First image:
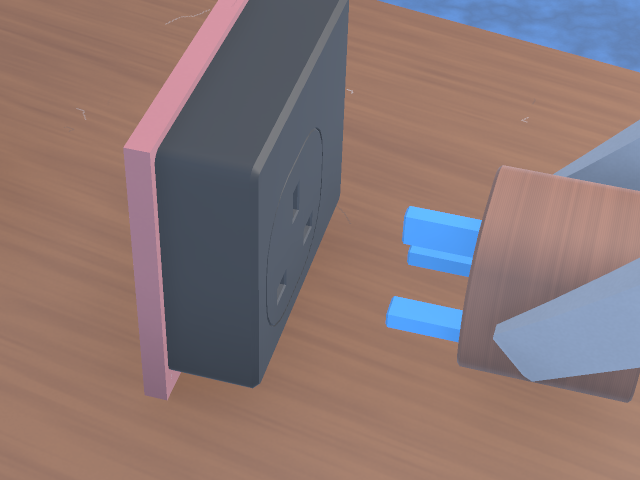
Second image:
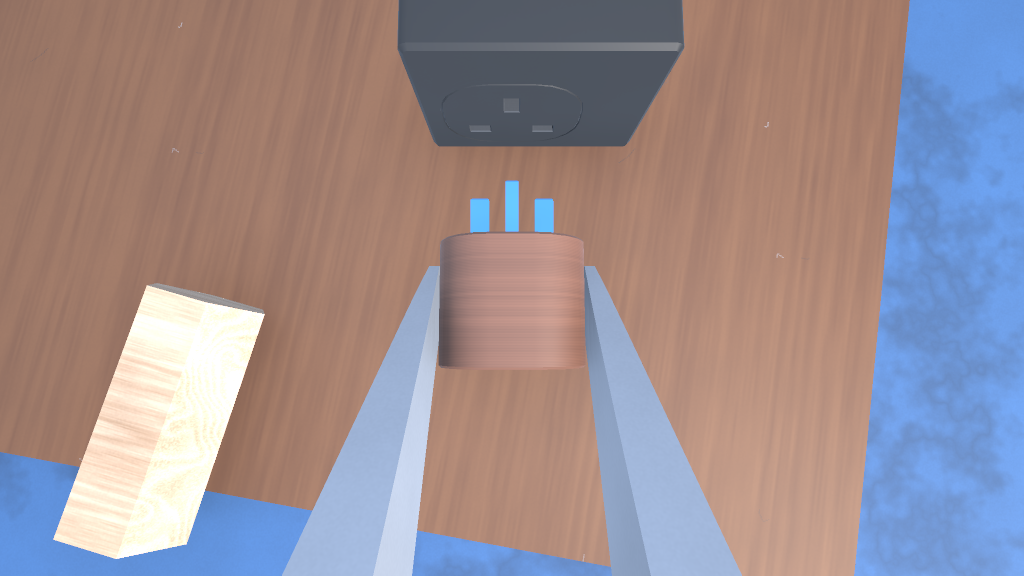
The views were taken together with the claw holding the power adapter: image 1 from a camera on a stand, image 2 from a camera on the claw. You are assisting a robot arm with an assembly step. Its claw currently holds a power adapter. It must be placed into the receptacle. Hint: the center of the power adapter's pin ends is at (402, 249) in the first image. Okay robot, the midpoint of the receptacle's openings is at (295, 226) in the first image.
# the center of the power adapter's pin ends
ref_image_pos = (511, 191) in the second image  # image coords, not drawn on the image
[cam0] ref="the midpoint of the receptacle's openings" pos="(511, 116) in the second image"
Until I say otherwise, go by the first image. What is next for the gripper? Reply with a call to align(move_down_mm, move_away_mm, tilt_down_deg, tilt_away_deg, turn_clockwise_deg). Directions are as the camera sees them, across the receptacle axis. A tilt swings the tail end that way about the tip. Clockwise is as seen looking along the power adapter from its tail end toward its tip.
align(-0.2, -0.2, 0, 0, 0)
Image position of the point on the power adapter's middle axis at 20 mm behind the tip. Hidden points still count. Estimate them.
(488, 266)
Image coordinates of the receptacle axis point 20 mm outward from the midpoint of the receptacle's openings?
(379, 243)
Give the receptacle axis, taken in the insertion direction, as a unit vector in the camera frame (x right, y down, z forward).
[-0.96, -0.20, 0.19]
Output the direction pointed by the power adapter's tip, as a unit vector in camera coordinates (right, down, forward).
[-0.96, -0.20, 0.18]
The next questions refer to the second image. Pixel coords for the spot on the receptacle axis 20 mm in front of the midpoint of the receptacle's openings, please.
(511, 174)
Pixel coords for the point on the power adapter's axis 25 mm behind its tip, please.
(511, 266)
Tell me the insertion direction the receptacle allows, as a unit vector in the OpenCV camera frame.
[0.00, -0.99, 0.11]
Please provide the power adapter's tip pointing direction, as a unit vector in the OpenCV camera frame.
[0.00, -0.99, 0.11]
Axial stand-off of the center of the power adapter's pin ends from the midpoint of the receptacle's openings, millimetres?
25.5 mm
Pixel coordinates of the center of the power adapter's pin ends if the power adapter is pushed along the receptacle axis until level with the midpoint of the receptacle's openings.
(511, 116)
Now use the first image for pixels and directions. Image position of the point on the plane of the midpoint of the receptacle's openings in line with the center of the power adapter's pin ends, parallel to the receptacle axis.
(295, 227)
